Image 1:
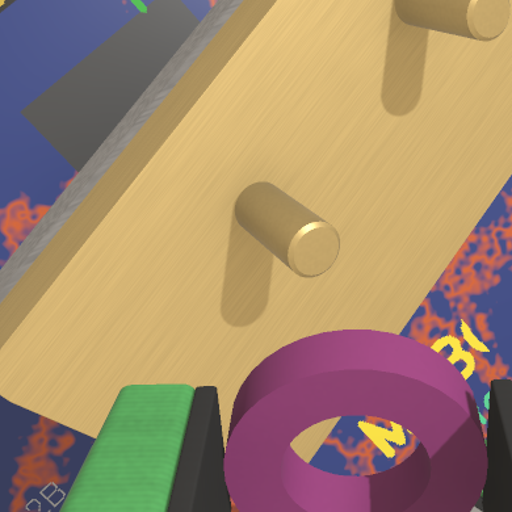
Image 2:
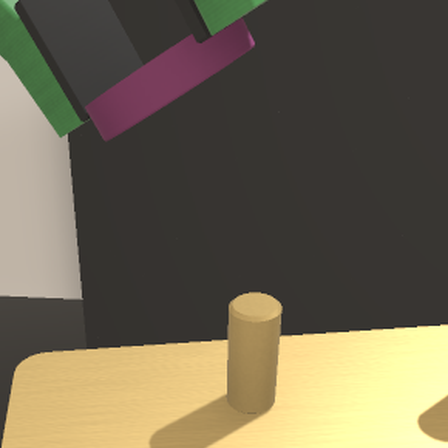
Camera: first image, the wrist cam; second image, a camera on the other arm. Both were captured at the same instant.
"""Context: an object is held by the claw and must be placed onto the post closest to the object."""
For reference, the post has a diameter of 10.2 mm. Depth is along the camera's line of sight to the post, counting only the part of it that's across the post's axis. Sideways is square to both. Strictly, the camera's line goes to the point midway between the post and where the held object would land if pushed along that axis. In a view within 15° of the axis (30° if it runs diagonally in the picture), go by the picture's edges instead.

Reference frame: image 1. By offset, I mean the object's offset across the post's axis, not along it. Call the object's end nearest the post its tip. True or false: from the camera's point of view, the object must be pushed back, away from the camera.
True
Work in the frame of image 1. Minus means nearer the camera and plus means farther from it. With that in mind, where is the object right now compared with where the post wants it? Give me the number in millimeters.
-7.3 mm
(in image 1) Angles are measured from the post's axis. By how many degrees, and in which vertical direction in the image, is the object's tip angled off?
28.7° up
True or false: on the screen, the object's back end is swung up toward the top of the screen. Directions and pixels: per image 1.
False
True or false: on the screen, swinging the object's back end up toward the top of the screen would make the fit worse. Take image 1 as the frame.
False
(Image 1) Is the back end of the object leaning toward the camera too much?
Yes
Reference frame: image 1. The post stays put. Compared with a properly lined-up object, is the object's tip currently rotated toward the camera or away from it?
The tip is rotated 13.5° away from the camera.
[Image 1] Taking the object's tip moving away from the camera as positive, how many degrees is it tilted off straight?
13.5°
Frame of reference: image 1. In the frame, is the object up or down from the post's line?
It's down from the line in the frame.
